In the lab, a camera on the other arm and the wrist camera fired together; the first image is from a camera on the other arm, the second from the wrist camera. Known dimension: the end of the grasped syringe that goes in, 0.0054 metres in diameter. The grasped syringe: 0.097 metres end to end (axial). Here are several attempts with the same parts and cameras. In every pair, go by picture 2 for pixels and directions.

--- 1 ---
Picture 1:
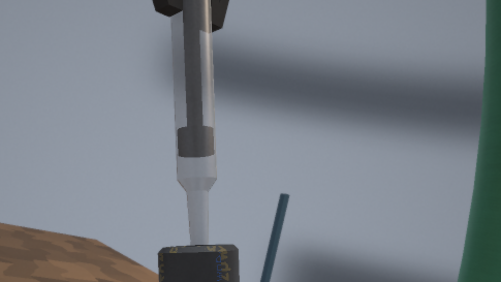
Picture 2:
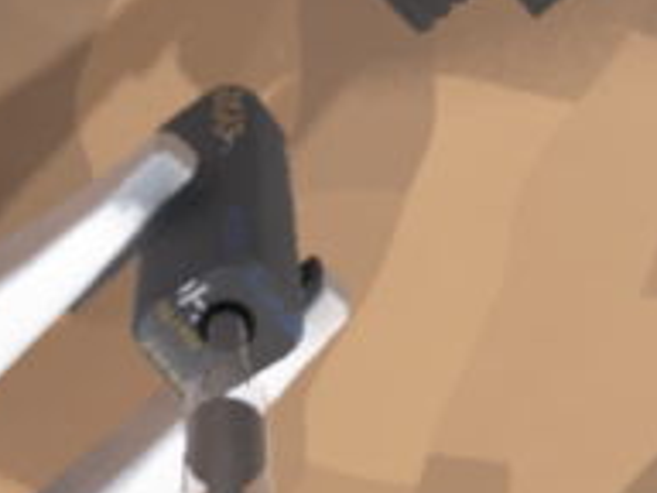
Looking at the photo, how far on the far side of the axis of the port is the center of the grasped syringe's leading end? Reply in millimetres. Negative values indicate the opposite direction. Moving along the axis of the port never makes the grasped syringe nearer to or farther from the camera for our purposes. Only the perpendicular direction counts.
0
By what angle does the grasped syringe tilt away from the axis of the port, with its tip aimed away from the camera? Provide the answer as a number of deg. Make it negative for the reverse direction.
0
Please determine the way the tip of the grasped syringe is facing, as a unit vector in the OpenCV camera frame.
[0.00, -0.60, 0.80]

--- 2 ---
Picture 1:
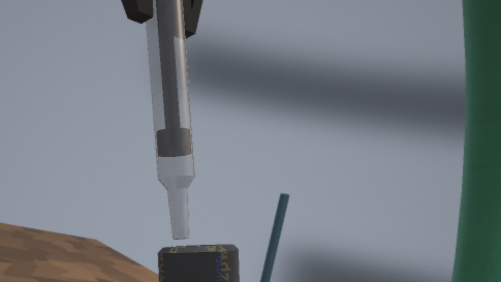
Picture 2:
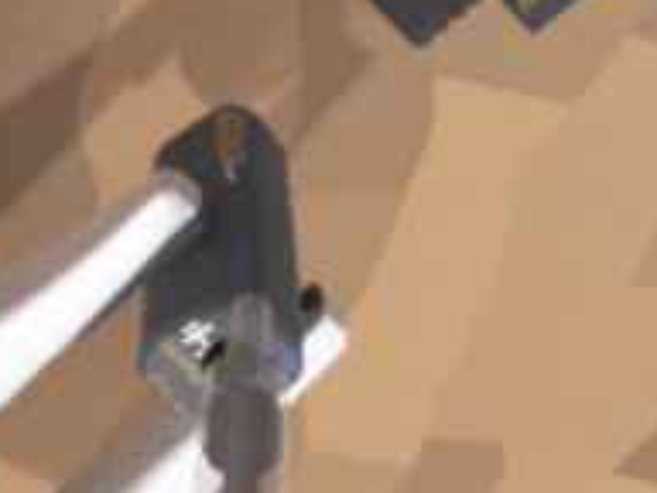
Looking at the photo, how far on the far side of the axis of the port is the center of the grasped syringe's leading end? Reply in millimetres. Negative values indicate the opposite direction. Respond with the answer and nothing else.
-10
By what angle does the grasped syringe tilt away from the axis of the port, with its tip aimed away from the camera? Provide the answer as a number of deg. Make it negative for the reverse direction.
0
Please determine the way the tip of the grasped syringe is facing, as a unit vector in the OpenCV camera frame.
[0.05, -0.64, 0.77]
